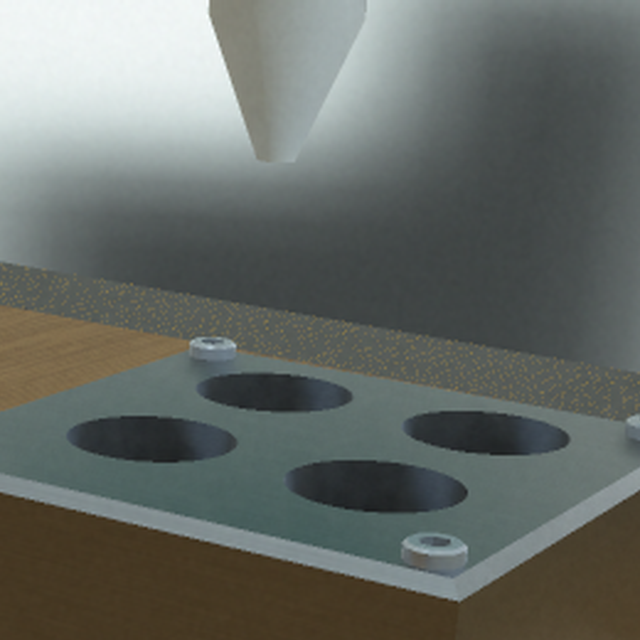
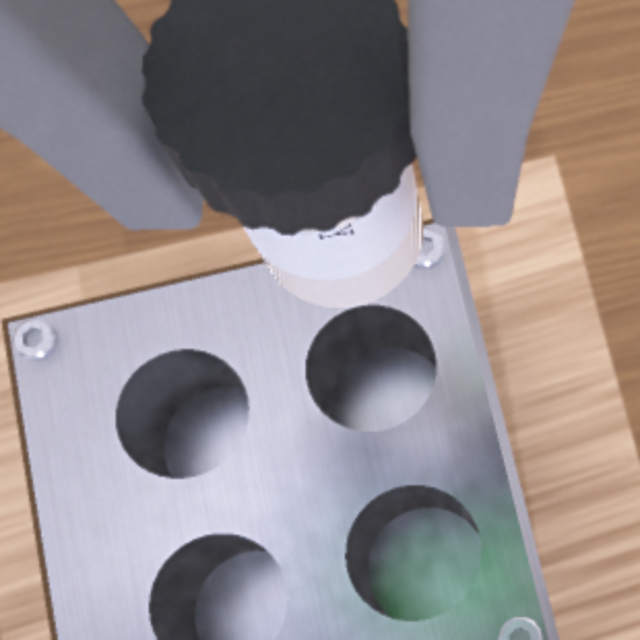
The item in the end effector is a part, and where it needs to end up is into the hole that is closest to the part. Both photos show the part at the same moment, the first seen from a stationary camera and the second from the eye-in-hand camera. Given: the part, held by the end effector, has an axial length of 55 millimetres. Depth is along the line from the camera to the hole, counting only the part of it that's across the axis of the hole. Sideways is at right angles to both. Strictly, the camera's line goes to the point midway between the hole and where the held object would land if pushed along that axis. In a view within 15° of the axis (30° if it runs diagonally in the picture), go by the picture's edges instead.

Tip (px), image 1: (275, 160)
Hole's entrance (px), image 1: (273, 392)
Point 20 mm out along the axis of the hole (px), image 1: (285, 234)
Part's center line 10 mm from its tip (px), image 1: (282, 77)
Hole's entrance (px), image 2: (371, 367)
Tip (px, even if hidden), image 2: (360, 278)
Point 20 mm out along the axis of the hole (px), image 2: (351, 330)
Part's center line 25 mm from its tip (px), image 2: (331, 204)
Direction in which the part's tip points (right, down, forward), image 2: [-0.03, 0.24, 0.97]
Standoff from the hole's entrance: 28.3 mm
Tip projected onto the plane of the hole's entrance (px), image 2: (386, 338)
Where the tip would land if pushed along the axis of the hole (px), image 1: (260, 382)
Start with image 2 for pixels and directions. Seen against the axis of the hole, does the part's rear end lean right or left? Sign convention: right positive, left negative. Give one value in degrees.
+1
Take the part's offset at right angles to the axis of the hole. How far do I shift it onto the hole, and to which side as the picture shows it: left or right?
4.1 mm to the left
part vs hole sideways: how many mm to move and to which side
4.1 mm, left
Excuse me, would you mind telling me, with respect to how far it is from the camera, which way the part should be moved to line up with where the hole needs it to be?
Nearer the camera
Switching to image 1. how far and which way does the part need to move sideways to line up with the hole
1.8 mm right
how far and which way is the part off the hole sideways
1.8 mm left
